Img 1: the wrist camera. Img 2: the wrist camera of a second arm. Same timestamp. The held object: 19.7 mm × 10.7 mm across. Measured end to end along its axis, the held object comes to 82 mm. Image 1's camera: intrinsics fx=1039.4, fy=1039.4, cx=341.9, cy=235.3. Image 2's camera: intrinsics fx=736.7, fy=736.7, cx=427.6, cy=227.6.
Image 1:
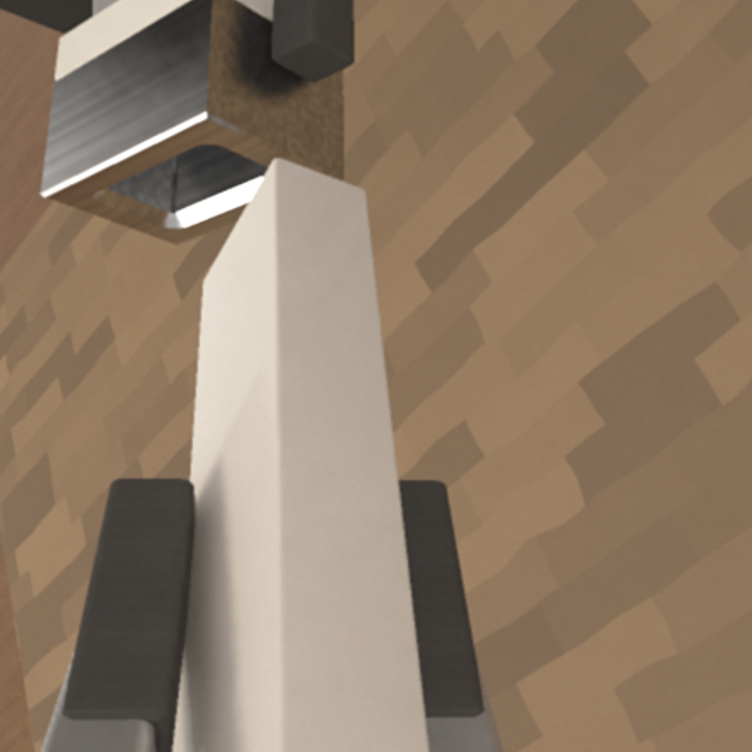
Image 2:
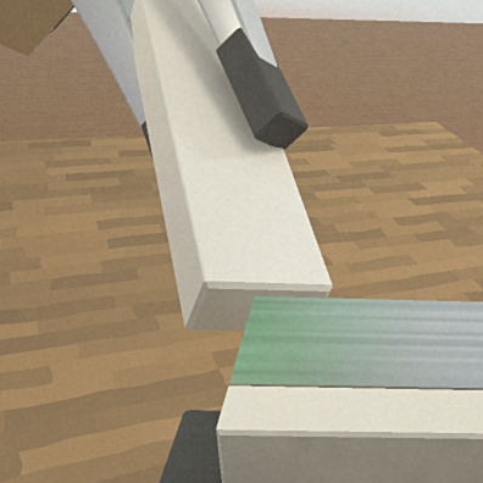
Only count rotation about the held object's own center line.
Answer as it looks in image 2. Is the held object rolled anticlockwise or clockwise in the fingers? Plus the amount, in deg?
anticlockwise, 24 degrees

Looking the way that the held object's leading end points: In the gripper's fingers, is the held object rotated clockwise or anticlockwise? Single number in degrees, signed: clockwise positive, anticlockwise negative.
+24
